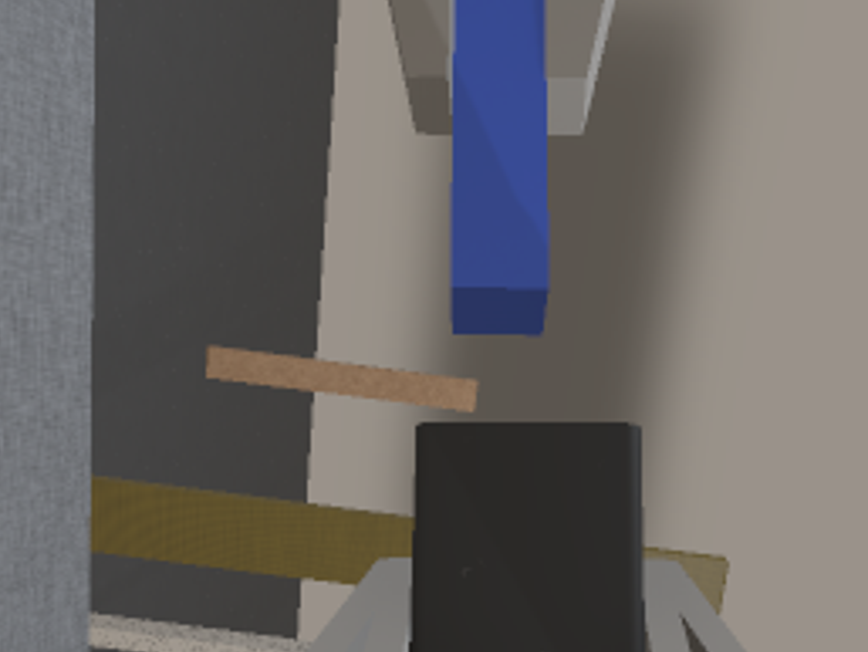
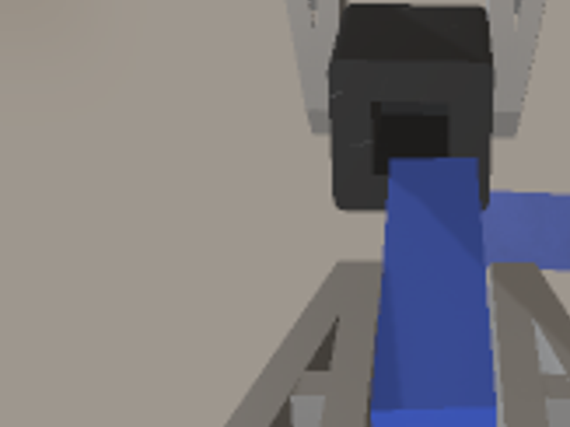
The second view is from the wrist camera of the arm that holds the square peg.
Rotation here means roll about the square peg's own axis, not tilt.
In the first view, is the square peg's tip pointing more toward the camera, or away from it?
Toward

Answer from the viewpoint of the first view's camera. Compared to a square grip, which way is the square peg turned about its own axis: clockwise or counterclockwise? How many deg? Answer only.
Clockwise, 3°
